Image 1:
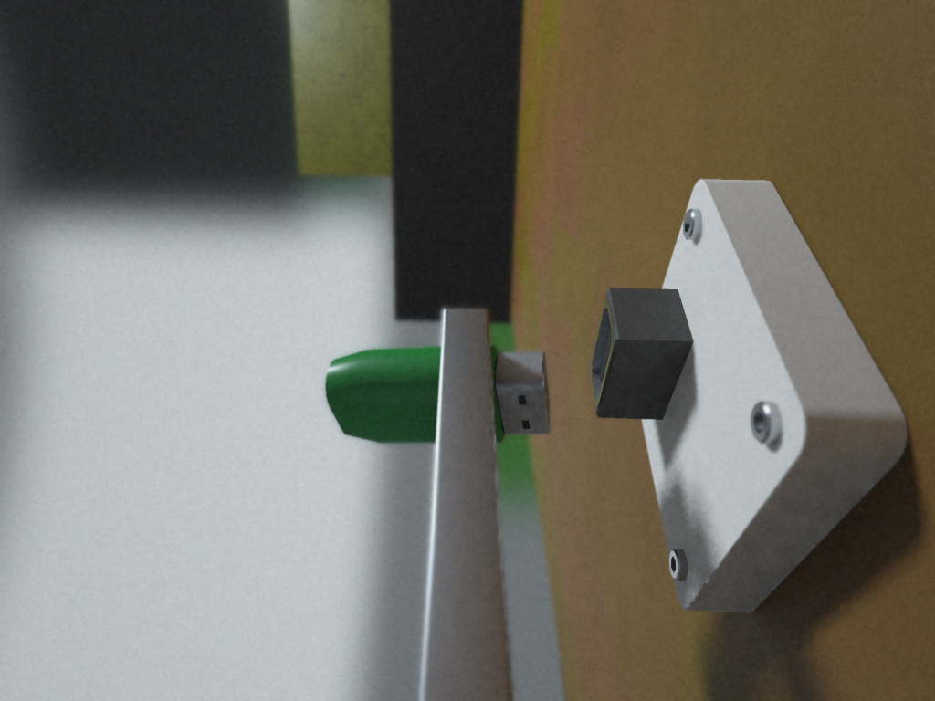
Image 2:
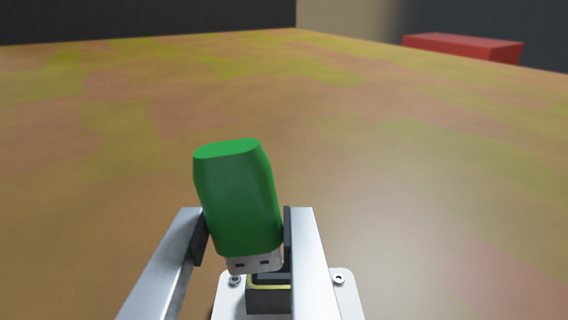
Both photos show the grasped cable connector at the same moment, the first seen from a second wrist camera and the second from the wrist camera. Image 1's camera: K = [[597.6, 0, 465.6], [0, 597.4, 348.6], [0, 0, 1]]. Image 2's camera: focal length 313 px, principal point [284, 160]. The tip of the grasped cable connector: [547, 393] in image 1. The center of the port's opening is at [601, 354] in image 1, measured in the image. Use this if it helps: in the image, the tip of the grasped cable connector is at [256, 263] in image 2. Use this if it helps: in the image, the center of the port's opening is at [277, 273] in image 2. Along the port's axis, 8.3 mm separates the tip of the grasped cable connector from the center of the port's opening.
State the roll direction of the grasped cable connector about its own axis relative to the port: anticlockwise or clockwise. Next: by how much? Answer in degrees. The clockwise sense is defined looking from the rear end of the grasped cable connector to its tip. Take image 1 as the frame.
Clockwise, 0.7°
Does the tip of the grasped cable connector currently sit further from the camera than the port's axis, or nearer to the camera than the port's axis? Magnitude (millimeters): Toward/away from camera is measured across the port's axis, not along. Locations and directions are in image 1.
Further, 1.8 mm
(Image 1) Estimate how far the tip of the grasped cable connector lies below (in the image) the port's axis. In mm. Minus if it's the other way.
+6.6
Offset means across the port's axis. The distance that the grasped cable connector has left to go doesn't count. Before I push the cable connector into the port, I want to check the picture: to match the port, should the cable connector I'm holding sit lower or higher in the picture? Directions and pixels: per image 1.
higher
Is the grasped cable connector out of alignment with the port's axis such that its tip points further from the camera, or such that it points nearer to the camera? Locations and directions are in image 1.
Nearer
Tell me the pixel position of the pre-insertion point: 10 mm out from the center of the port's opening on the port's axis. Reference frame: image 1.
[538, 352]
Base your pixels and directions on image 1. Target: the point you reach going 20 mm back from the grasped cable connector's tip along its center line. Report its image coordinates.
[428, 396]
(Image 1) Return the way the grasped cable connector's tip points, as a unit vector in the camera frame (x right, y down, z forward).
[0.98, -0.03, -0.19]
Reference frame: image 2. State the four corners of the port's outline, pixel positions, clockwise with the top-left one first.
[252, 263], [302, 263], [304, 285], [249, 285]
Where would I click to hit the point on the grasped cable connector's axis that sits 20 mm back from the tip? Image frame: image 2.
[240, 203]
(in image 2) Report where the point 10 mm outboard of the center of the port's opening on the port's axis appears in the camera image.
[276, 249]
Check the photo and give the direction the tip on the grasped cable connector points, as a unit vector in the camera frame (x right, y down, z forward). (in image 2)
[0.16, 0.90, 0.42]
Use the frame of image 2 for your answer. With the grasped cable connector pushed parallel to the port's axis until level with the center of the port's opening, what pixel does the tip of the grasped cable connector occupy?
[257, 284]
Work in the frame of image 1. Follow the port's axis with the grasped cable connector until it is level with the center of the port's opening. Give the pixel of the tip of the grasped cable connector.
[598, 395]
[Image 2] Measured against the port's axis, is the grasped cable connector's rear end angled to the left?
Yes
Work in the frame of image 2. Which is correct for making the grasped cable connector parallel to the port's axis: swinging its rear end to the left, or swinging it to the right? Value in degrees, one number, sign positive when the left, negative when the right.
-8.8
